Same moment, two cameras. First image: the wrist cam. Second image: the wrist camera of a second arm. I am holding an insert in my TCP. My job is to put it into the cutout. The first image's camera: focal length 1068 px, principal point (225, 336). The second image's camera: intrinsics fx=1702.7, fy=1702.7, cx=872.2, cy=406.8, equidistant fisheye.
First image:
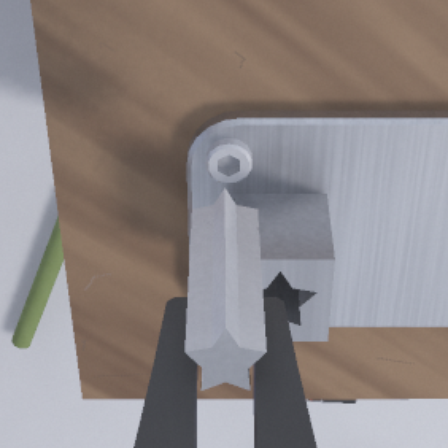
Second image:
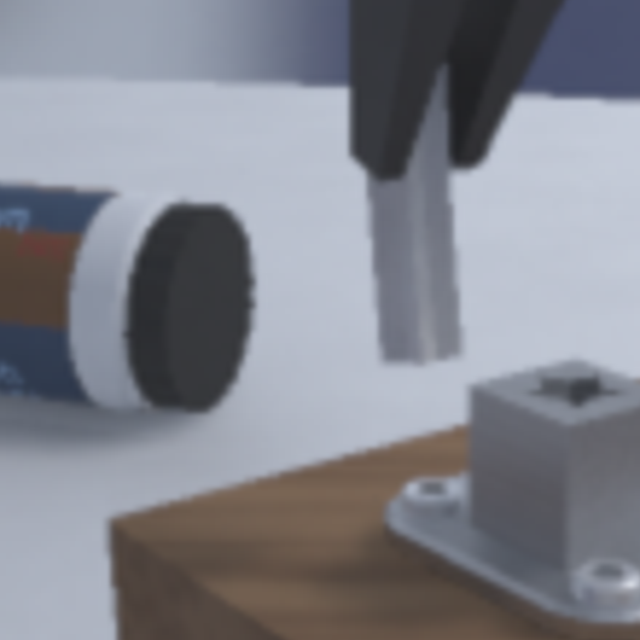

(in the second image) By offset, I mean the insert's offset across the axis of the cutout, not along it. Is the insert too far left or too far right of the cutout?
left
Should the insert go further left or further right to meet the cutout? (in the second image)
right
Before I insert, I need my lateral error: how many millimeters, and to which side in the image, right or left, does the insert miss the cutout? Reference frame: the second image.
14 mm, left
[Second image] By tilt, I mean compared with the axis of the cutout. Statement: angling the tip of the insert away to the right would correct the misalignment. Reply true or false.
false
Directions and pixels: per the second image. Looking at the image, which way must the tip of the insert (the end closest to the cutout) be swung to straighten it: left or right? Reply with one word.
left
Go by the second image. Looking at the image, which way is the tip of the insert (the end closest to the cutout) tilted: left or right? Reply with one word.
right
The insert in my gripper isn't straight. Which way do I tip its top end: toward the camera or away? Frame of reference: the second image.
Toward the camera.
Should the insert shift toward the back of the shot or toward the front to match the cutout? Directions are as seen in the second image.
Toward the front
